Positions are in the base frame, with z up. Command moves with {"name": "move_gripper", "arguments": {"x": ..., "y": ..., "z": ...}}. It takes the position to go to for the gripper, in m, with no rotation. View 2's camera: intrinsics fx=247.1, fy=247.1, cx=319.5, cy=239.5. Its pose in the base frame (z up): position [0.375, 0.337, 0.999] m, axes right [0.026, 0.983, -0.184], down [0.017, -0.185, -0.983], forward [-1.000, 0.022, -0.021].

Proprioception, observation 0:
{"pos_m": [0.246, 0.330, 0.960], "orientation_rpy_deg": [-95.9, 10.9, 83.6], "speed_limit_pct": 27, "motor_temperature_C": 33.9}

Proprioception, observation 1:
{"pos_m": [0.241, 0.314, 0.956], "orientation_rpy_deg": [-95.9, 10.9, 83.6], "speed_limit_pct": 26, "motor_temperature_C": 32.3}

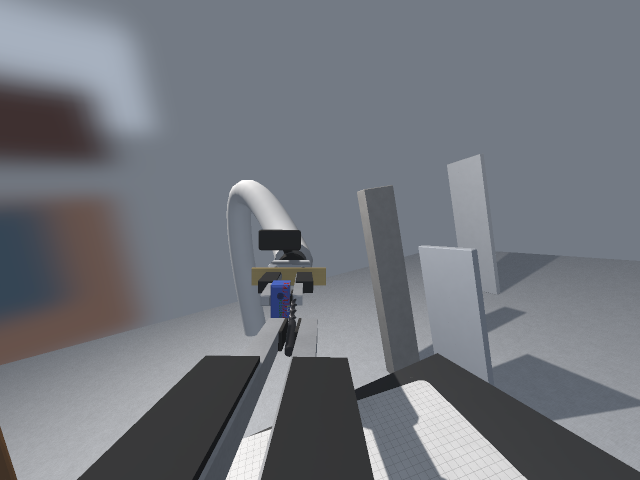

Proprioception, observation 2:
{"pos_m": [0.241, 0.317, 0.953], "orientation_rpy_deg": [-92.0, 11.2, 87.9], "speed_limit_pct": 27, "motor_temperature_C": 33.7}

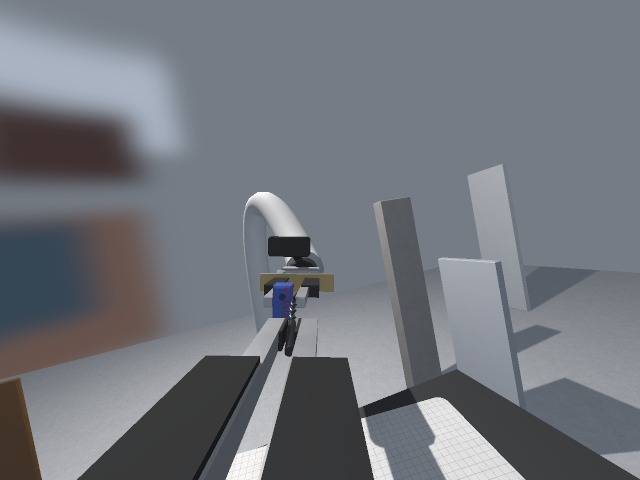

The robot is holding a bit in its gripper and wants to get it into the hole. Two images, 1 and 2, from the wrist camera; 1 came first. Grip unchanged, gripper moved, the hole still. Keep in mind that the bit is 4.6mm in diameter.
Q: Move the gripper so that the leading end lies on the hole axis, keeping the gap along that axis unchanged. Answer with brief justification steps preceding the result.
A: Now at [0.241, 0.317, 0.953]
Move by [0.000, -0.012, 0.001]
x: 0.241 + 0.000 = 0.241
y: 0.317 - 0.012 = 0.305
z: 0.953 + 0.001 = 0.954
So: {"name": "move_gripper", "arguments": {"x": 0.241, "y": 0.305, "z": 0.954}}

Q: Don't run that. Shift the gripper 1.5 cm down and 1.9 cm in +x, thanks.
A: {"name": "move_gripper", "arguments": {"x": 0.260, "y": 0.317, "z": 0.938}}

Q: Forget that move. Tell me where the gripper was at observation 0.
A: [0.246, 0.330, 0.960]
